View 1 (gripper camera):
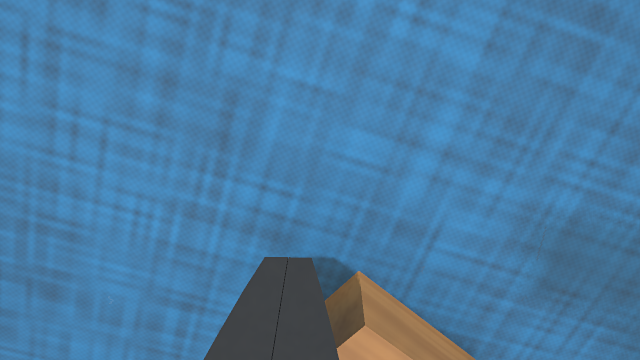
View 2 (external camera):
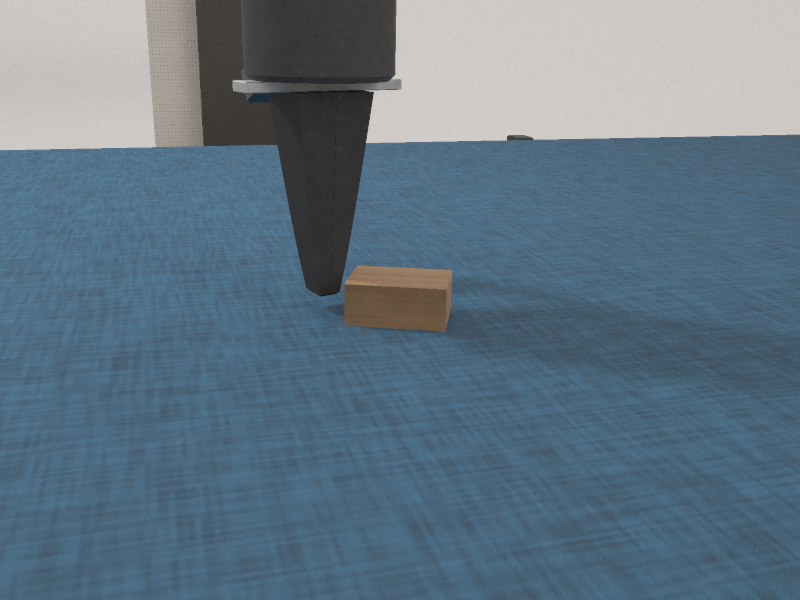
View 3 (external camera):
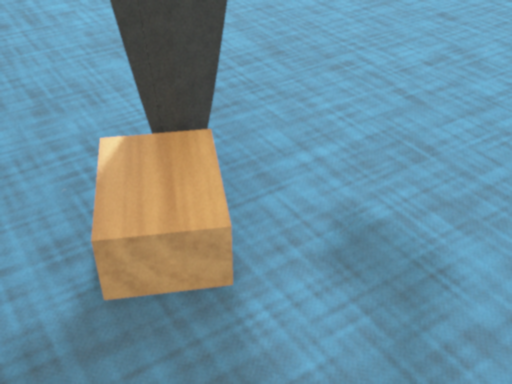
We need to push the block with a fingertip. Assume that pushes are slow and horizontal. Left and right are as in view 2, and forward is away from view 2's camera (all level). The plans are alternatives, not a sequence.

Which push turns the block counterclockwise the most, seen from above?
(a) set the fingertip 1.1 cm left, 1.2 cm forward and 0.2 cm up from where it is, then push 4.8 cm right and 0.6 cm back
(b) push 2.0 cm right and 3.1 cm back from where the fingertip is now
(b)

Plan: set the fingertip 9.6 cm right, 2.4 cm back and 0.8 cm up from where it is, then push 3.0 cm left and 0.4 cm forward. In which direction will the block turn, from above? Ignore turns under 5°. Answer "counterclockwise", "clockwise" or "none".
none

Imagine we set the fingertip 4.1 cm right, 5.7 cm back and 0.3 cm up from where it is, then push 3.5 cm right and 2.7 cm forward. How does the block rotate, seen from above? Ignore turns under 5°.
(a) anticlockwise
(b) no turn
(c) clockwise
a

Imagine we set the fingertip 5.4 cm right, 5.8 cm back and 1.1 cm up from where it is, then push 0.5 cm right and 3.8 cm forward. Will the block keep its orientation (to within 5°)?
No

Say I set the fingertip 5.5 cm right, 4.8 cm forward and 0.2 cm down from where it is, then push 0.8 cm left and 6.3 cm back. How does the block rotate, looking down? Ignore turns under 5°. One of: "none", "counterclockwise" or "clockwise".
none

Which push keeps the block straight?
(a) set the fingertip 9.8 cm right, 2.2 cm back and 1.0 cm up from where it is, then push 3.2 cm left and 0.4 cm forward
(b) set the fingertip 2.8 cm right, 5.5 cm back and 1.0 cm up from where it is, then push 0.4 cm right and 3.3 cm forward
(a)

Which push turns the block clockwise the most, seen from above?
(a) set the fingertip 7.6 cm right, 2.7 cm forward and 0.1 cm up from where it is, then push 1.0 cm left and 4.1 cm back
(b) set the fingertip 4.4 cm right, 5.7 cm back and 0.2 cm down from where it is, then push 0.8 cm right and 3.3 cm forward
(a)

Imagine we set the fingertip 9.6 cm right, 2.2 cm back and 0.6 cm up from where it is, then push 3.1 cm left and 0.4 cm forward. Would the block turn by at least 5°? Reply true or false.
false

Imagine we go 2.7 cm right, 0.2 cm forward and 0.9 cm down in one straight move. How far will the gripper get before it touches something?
About 0.6 cm

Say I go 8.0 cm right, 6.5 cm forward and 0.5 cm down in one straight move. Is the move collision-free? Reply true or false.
false

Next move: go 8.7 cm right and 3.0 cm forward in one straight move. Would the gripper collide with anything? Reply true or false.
true
